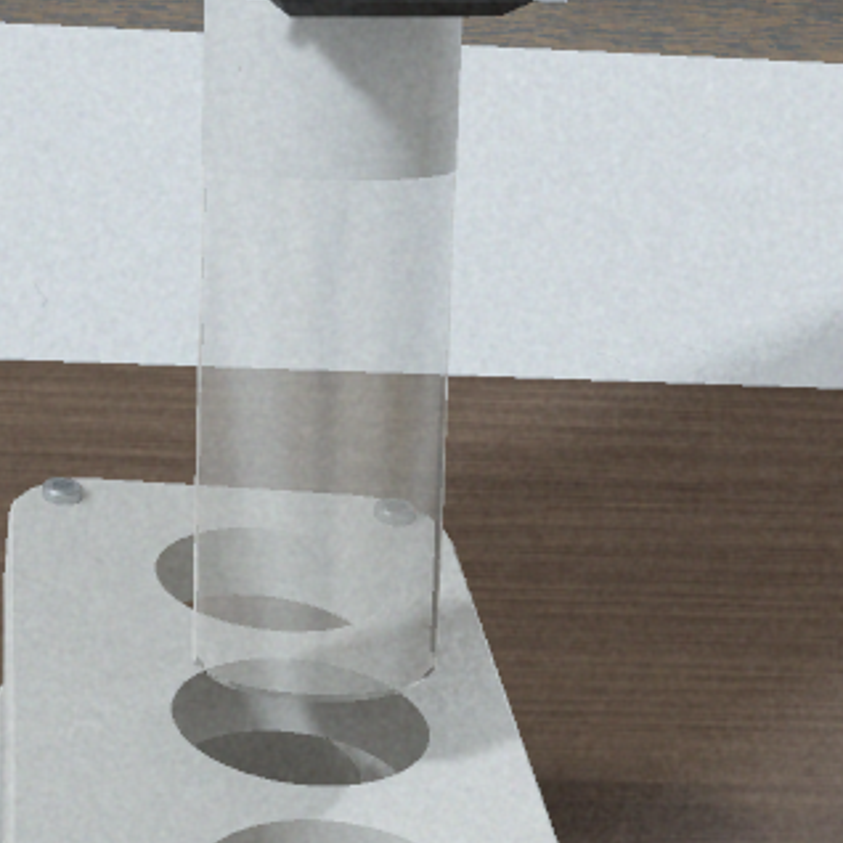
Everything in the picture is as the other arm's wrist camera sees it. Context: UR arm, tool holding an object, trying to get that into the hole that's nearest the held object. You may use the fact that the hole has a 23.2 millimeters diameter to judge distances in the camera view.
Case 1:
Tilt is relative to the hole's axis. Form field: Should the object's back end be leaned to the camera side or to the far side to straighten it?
The back end should be leaned 10.4° to the camera side.
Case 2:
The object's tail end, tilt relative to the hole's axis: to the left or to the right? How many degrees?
5.3 degrees left
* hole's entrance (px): (300, 719)
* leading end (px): (313, 668)
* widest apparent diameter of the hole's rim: 260 px
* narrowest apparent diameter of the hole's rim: 124 px
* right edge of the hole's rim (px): (429, 737)
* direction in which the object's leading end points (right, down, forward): [-0.01, 0.98, 0.20]
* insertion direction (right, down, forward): [-0.08, 0.92, 0.38]
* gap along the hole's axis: 5.6 mm
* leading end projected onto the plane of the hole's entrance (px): (306, 724)
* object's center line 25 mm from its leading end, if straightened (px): (346, 407)
